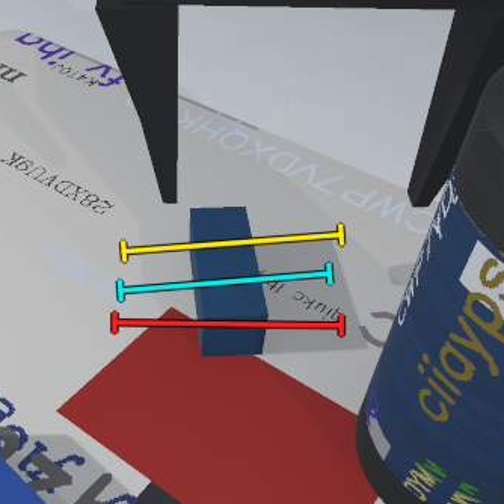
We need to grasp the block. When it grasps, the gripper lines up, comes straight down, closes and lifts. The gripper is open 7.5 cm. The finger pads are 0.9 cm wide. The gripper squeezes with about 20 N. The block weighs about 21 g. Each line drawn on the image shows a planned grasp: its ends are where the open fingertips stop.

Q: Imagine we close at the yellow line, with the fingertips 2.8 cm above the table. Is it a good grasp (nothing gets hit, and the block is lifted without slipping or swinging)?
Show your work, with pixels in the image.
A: Open fingertips: [123, 251] and [341, 234]
Way in: clear.
Between the pads: nothing. They close 0.8 cm short of it.
Answer: No
